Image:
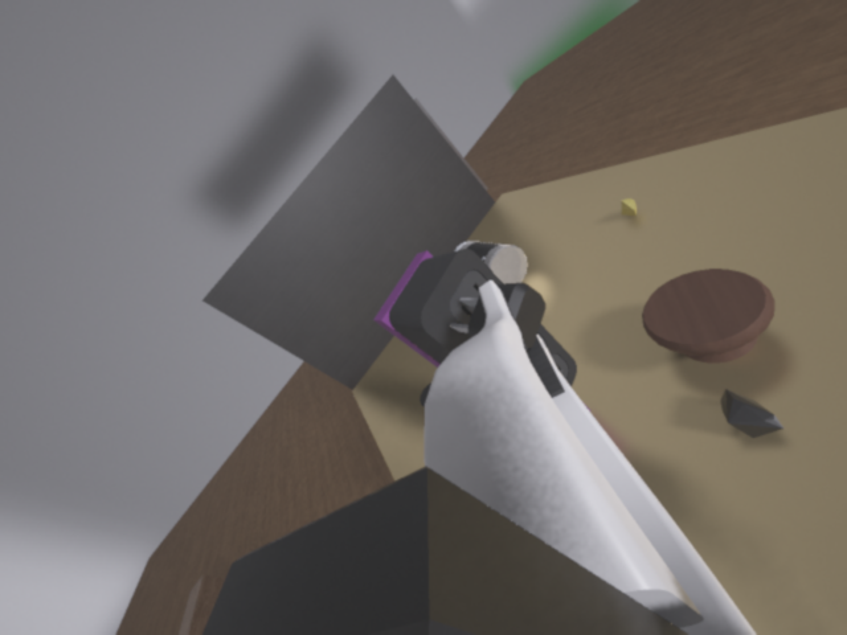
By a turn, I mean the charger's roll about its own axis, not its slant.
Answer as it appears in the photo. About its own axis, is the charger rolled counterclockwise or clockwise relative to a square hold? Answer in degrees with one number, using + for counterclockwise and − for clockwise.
15
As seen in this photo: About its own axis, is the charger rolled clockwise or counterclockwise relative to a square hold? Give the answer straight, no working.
Counterclockwise
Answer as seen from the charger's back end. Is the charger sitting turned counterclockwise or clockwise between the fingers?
Counterclockwise
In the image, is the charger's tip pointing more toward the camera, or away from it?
Away
